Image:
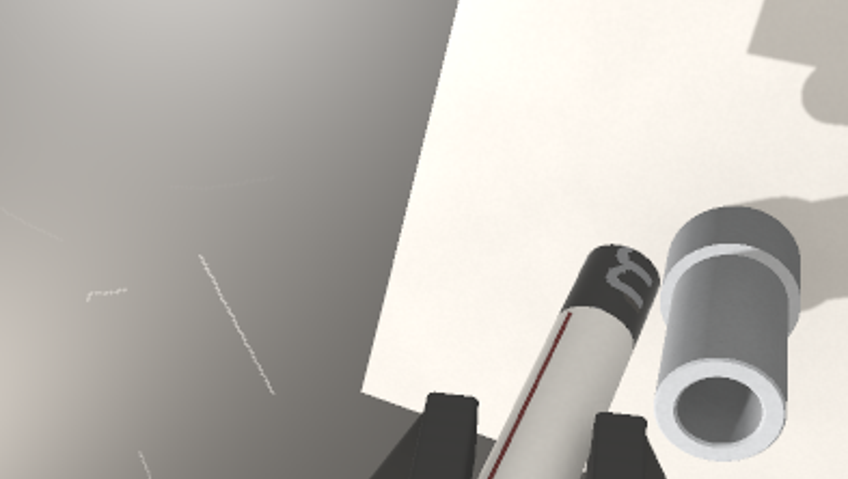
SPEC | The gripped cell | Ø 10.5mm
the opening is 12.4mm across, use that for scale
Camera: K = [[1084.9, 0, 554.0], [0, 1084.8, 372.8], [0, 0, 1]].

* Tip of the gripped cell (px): (623, 272)
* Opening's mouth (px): (719, 413)
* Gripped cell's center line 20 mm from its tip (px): (573, 382)
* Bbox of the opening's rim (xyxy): [676, 378, 762, 445]
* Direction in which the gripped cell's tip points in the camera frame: [0.34, -0.72, 0.61]
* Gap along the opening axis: 2.3 mm
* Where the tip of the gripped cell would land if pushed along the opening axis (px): (625, 263)

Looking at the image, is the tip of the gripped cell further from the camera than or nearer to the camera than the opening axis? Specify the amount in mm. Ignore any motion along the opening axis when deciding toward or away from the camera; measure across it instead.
Nearer, 22.6 mm

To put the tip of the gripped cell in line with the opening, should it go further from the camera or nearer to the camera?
Further

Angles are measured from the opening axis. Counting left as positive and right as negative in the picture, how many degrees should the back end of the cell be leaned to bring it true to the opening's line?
-9°

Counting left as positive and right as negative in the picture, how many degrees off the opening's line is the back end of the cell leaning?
9°

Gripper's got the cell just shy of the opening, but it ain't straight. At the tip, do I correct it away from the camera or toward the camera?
Away
